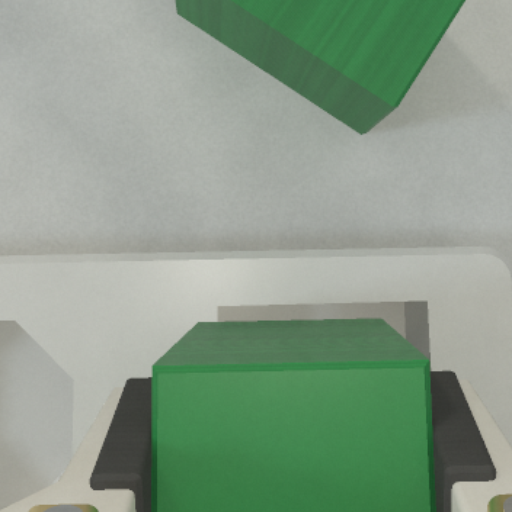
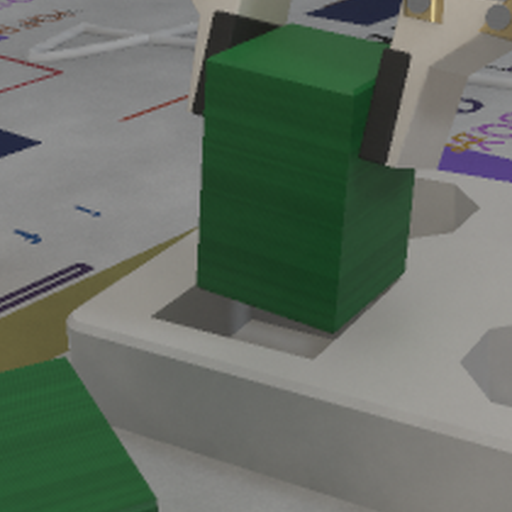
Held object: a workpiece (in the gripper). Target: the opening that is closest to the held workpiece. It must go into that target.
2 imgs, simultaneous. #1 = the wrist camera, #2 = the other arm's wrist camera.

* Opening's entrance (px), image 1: [326, 414]
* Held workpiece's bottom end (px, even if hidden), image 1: [291, 414]
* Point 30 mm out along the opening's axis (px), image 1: [357, 452]
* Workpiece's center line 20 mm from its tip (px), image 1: [292, 444]
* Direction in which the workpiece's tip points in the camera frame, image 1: [0.00, 0.14, 0.99]
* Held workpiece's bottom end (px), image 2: [302, 282]
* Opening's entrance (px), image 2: [277, 297]
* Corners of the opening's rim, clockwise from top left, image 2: [149, 317], [248, 246], [400, 279], [313, 360]
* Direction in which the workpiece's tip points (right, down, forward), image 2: [-0.06, 0.95, 0.32]
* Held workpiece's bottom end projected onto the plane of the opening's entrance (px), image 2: [303, 307]
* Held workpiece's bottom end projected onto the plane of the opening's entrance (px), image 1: [288, 408]
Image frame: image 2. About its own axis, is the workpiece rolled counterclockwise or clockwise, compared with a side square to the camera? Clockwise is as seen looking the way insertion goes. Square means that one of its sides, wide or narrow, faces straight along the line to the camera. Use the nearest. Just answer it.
Clockwise
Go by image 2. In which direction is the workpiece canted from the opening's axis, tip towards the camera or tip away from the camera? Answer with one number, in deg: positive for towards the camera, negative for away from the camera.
-1
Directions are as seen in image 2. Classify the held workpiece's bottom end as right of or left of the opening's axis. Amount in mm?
5.2 mm right
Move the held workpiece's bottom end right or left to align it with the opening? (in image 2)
Left
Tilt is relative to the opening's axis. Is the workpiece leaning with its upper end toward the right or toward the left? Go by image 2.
Its upper end is leaning toward the right.
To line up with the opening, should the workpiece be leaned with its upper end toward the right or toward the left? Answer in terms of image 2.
Its upper end should be leaned toward the left.
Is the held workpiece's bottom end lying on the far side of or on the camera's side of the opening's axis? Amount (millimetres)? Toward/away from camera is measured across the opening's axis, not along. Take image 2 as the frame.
4.5 mm to the camera's side
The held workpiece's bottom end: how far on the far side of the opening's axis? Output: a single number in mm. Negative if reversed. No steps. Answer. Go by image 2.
-4.5
